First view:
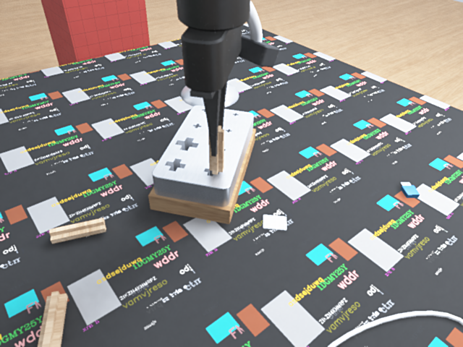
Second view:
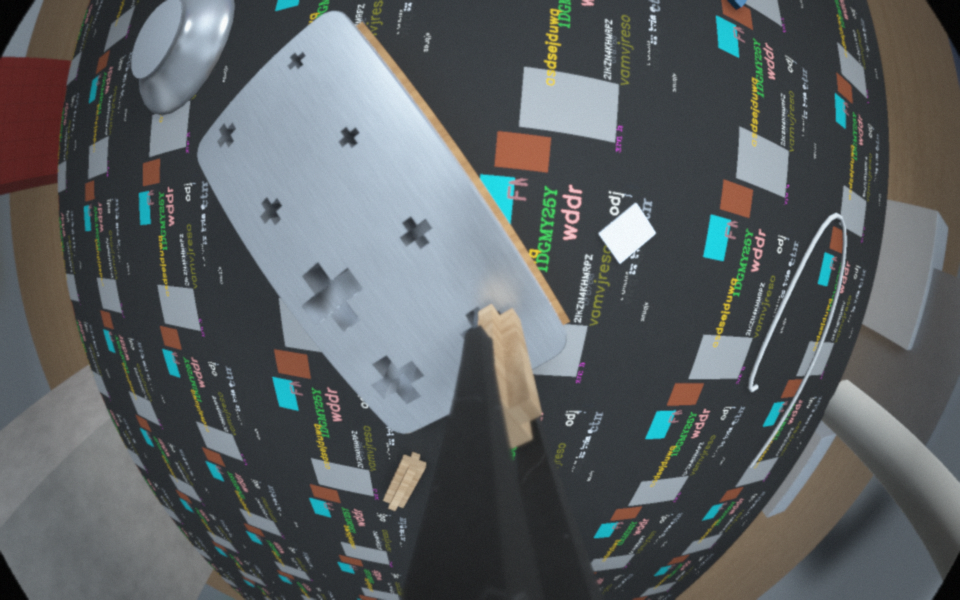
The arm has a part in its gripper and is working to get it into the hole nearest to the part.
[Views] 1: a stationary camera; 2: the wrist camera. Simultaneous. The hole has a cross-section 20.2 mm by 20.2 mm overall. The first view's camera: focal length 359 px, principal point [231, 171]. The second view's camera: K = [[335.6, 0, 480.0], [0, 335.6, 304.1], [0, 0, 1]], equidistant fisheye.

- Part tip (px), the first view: [216, 169]
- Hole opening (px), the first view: [211, 170]
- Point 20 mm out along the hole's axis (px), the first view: [211, 159]
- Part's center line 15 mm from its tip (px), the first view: [216, 161]
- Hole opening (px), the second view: [484, 329]
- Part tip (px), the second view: [497, 324]
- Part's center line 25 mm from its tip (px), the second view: [499, 352]
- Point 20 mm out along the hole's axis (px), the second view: [483, 349]
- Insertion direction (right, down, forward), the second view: [0.02, -0.33, 0.94]
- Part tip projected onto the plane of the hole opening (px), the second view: [497, 321]
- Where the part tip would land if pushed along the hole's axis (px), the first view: [216, 171]
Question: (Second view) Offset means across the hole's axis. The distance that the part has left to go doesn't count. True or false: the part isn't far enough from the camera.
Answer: True
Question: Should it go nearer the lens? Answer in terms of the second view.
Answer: No
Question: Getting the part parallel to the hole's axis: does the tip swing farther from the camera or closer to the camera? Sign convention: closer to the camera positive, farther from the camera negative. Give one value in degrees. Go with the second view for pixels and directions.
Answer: -1
